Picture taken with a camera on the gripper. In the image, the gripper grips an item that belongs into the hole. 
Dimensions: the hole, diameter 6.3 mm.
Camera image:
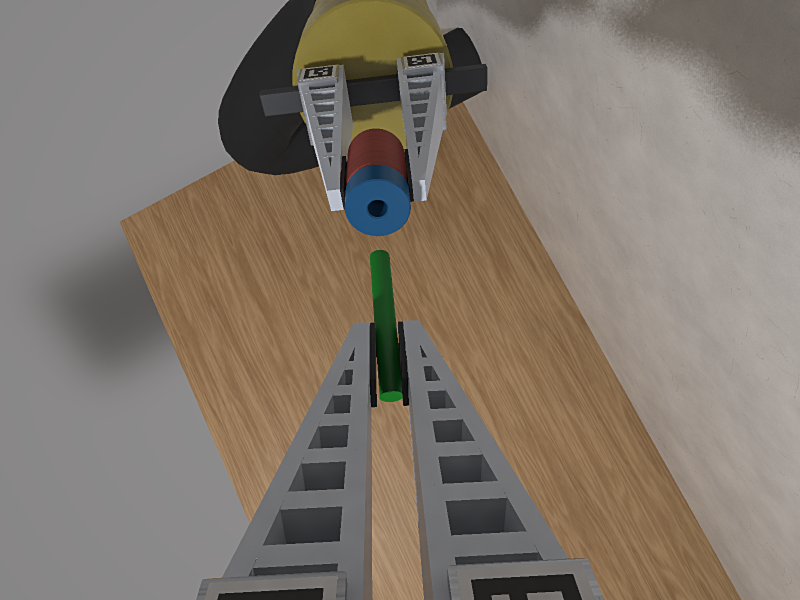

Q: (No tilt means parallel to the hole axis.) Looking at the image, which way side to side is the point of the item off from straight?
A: Left
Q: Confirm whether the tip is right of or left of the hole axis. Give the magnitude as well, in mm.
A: 0.1 mm right
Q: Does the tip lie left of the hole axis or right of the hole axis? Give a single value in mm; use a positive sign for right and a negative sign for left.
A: 0.1
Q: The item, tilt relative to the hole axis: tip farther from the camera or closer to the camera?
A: closer
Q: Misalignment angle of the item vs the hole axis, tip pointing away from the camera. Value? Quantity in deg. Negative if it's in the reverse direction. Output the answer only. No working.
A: -13
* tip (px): [379, 256]
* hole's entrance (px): [377, 209]
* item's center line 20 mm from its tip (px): [384, 314]
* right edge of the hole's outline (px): [387, 209]
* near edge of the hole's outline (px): [377, 200]
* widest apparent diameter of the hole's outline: 20 px
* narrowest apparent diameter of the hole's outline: 17 px
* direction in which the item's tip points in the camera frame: [-0.09, -0.80, 0.59]
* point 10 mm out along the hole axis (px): [378, 226]
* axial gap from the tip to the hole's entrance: 25.3 mm
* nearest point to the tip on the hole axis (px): [379, 256]
